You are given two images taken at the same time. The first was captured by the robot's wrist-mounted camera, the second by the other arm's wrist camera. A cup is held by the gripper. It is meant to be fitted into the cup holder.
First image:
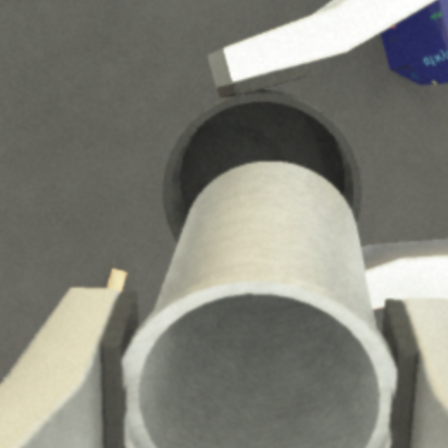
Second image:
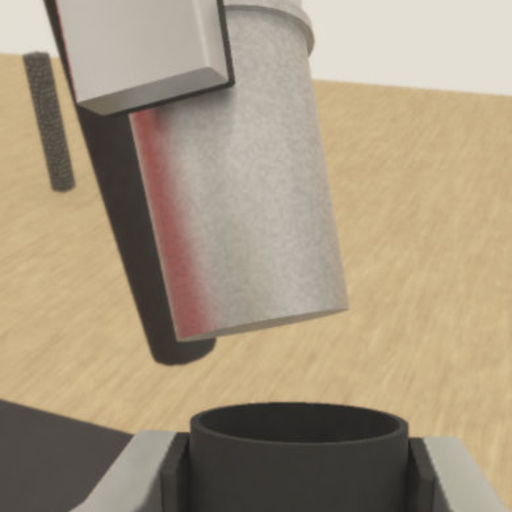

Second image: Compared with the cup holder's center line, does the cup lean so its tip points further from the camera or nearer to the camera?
Nearer
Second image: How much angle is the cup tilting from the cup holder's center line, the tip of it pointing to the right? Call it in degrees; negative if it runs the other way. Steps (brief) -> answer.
Tip at x=264, y=325
30 mm back along its center line: x=231, y=148
If it were straight, that would be at x=267, y=140
The difference has a component of 37.7 px to the left
At about 6.1 px/mm, that's 37.7 / 6.1 = 6.2 mm
Its rear end leans asin(6.2 / 30) = 12° that way, so its tip points to the right
Answer: +12
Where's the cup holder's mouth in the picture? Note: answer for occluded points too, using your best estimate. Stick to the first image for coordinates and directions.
x=262, y=193
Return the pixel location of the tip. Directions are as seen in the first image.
x=270, y=243
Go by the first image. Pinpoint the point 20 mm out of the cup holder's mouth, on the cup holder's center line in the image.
x=261, y=211
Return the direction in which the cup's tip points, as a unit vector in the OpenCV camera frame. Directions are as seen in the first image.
[0.03, -0.35, 0.94]
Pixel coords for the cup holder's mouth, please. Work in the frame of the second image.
x=299, y=420
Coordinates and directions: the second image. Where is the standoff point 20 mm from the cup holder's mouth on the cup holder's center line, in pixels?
x=302, y=301
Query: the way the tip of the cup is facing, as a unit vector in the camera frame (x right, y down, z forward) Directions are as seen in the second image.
[0.19, 0.98, 0.01]
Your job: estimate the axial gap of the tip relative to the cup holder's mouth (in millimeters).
15.9 mm
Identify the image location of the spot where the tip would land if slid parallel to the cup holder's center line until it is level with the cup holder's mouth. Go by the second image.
x=262, y=419
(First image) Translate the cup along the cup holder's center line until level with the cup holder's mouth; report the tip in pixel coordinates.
x=270, y=225
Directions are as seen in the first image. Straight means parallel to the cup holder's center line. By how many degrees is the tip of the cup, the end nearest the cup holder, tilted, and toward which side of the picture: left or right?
2° to the right
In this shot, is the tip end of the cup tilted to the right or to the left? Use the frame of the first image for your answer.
It's tilted to the right.
